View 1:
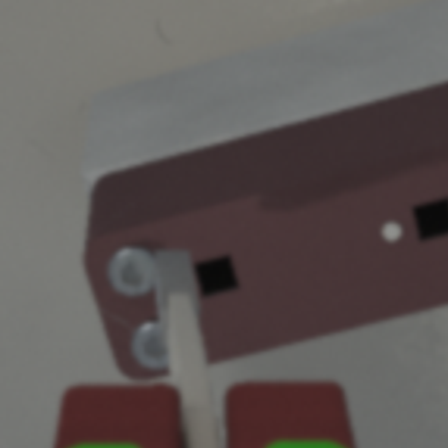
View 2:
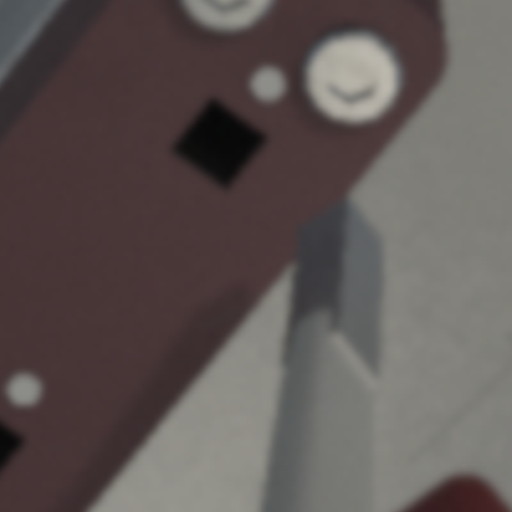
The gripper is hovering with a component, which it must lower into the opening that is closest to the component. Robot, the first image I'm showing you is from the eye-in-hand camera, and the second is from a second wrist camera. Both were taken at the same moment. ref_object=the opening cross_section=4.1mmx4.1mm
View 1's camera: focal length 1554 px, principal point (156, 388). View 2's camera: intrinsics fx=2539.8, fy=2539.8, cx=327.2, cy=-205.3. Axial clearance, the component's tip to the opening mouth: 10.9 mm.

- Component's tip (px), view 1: (171, 265)
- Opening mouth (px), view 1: (216, 276)
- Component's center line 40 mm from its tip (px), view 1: (197, 432)
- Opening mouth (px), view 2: (219, 144)
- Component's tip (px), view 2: (341, 233)
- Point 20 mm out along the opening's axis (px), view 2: (201, 277)
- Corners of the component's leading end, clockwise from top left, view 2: (298, 226), (348, 193), (385, 240), (334, 273)
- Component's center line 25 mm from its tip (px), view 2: (323, 456)
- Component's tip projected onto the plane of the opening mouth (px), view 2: (342, 164)
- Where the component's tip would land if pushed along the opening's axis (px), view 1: (170, 230)
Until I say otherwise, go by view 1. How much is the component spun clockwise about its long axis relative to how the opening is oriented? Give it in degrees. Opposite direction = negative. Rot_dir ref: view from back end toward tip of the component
17
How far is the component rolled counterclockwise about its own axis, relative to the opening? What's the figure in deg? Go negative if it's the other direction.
-17
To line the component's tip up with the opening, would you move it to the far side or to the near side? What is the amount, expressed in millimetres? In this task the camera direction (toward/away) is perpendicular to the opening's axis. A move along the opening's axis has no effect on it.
Far side, 6 mm
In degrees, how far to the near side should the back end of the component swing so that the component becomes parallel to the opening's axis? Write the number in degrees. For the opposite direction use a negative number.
0
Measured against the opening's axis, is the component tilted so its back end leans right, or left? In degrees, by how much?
Right, 3°
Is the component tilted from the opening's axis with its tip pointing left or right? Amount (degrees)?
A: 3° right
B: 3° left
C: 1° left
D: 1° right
B
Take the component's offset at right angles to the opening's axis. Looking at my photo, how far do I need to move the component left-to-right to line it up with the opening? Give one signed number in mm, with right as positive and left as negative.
+5 mm
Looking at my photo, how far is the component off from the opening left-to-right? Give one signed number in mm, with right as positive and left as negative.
-5 mm
